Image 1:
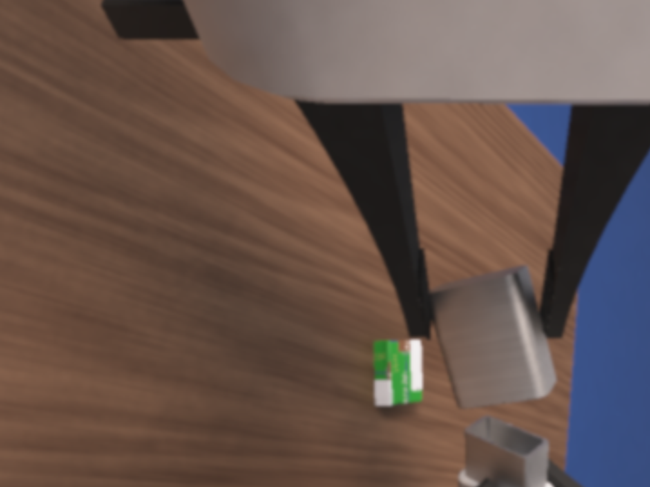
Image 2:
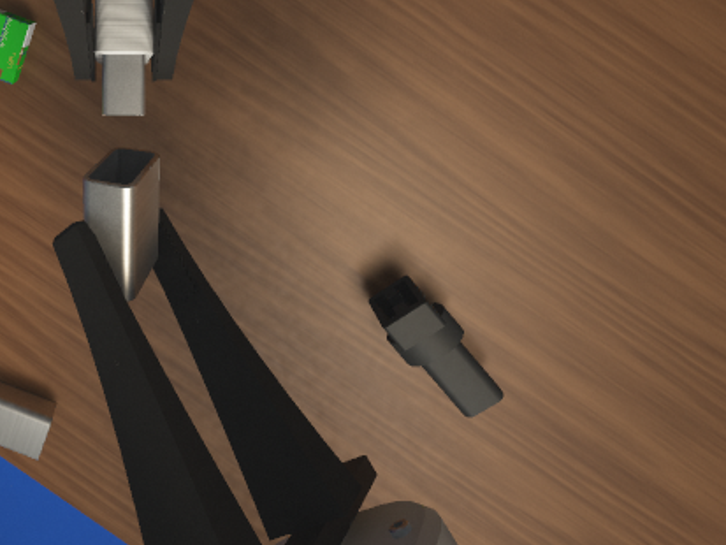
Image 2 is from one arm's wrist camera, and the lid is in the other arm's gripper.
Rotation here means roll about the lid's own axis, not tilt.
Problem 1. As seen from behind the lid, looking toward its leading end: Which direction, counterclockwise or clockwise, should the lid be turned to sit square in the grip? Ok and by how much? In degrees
Counterclockwise, 18.6°
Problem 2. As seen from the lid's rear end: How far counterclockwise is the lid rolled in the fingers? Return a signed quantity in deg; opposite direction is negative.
-18.6
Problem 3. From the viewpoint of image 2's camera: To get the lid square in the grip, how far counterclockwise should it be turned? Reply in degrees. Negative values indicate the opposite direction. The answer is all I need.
-18.6
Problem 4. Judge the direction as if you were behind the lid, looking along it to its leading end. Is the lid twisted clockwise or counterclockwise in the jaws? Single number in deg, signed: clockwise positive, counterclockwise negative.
18.6
